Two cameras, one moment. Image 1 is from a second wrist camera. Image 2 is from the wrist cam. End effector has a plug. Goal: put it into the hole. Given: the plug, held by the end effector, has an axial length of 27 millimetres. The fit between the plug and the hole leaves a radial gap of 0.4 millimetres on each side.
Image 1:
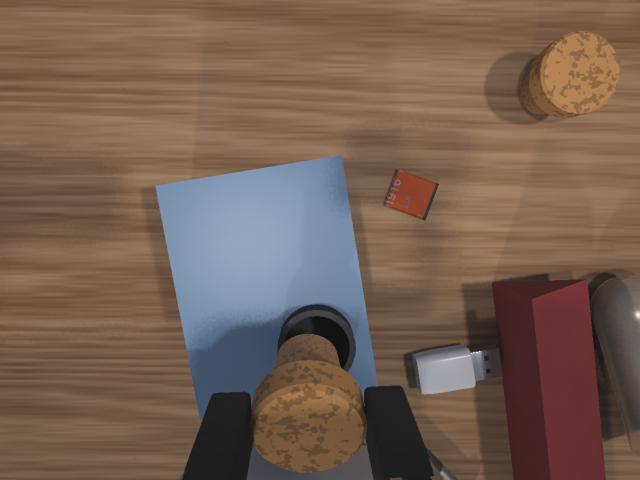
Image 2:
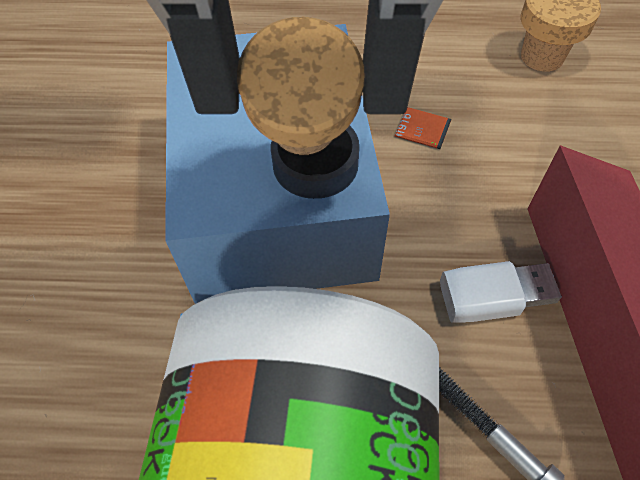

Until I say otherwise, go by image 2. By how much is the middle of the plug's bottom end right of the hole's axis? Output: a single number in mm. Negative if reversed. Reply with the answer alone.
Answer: -3

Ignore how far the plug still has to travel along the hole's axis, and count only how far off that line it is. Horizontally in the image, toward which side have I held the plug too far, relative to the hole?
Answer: The left.

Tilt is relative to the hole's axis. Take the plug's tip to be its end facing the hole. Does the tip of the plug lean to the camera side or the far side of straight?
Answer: It leans to the far side, by 19°.

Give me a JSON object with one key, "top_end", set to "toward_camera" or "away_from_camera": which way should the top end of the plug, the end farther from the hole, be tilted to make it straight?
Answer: {"top_end": "away_from_camera"}
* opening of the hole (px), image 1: x=316, y=348
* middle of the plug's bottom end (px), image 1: x=307, y=359
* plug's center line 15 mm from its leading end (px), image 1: x=308, y=397
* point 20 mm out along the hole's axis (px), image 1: x=316, y=373
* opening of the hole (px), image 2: x=314, y=145
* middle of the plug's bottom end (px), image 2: x=303, y=122
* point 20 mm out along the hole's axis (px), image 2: x=313, y=91
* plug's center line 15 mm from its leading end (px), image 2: x=302, y=96
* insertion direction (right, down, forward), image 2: [0.02, 0.52, 0.86]
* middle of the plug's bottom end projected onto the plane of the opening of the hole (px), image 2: x=305, y=145
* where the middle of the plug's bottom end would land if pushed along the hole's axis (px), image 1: x=308, y=349

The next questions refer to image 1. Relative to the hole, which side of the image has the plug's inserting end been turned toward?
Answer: Left

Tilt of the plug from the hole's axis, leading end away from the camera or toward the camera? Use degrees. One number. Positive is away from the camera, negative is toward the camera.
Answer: -19

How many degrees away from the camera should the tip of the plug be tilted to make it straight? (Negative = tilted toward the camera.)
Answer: 19°
